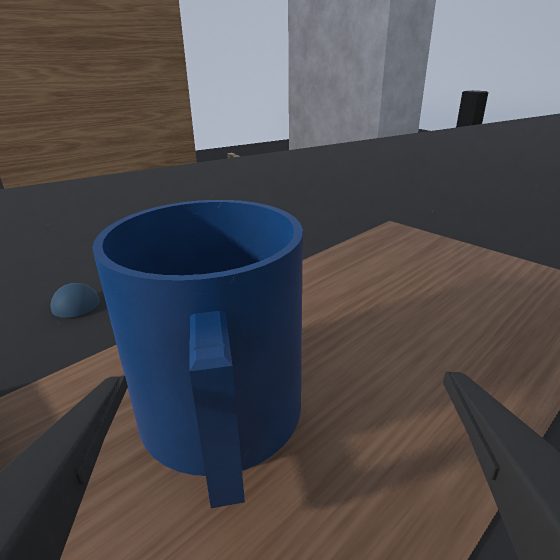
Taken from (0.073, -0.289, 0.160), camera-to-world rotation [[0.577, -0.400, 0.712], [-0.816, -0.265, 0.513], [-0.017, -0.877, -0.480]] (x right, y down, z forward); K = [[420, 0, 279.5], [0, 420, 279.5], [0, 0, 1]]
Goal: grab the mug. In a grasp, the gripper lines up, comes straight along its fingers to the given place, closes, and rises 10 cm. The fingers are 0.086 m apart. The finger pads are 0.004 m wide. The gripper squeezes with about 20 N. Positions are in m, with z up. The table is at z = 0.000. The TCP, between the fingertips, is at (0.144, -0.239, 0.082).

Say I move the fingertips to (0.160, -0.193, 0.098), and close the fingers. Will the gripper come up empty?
Yes

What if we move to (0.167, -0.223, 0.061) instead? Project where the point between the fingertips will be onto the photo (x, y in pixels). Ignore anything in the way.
(284, 371)

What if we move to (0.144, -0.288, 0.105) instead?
(503, 388)

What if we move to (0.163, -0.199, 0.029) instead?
(232, 414)

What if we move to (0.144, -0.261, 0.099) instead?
(365, 360)

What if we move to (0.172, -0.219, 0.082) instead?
(284, 311)

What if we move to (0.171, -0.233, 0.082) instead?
(317, 324)

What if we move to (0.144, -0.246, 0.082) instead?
(308, 390)

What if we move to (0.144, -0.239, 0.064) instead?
(285, 425)
